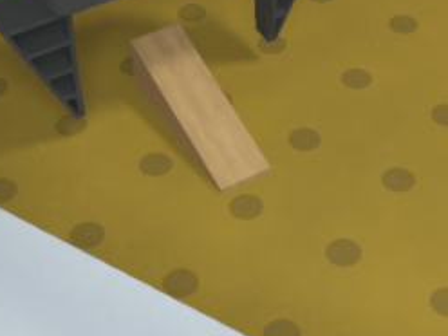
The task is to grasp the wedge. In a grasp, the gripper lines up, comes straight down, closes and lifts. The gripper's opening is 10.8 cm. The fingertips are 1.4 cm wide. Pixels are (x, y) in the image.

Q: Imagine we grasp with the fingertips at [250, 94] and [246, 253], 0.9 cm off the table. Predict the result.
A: A finger catches its edge, and pushes it aside.
